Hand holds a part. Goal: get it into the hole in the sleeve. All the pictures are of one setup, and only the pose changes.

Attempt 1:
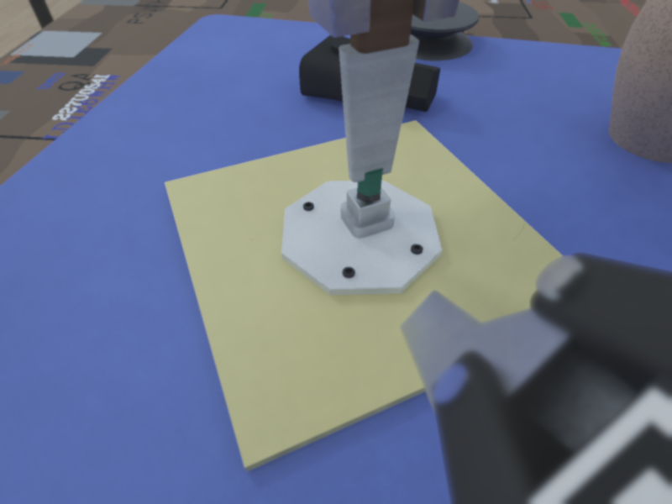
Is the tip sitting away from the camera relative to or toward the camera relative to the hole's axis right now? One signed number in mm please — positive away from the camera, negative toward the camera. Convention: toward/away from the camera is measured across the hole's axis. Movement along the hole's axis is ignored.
0.0
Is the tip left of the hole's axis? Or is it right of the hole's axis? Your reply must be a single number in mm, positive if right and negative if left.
0.0
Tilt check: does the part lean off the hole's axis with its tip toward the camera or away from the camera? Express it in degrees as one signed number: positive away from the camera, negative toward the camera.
0
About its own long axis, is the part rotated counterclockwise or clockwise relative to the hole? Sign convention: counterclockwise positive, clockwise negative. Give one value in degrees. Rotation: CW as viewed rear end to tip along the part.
0
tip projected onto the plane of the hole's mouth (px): (368, 194)

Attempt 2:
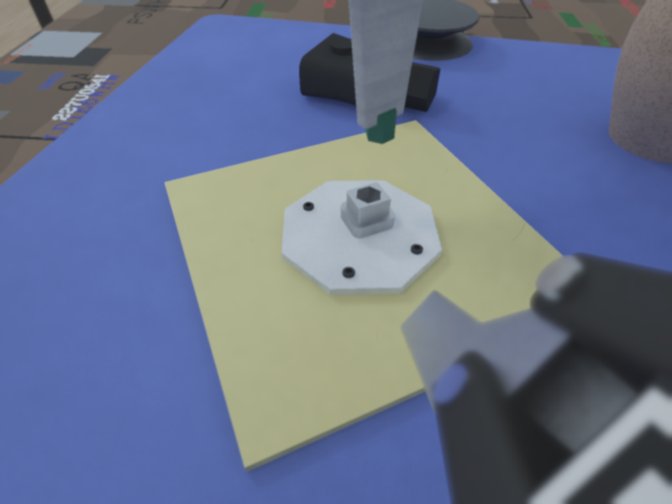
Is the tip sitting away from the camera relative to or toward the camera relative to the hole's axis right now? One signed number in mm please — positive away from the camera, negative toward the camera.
-3.2
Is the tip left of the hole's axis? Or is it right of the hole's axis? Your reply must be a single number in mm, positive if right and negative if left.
2.0
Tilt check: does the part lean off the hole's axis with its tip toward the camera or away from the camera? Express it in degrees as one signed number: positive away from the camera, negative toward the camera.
1
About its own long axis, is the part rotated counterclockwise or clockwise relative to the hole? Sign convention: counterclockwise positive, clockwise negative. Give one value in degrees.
12
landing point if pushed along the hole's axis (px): (374, 201)
